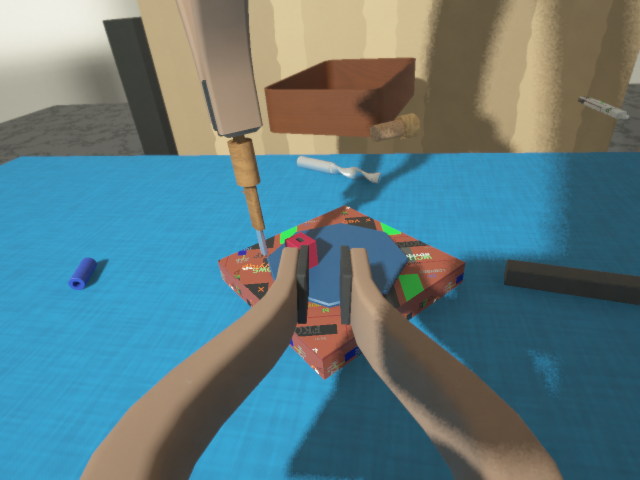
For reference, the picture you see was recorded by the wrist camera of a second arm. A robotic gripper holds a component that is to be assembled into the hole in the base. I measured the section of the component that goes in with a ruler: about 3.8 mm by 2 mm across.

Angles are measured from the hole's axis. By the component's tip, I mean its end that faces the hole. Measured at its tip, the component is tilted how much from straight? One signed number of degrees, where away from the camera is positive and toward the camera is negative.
-4°
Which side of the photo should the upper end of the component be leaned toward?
The right.
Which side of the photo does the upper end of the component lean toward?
The left.
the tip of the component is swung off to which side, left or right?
right
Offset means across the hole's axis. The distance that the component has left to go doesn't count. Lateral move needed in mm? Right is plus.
16 mm
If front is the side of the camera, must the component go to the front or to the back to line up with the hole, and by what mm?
To the back, 11 mm.
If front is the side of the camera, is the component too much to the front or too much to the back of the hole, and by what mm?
Too much to the front, 11 mm.
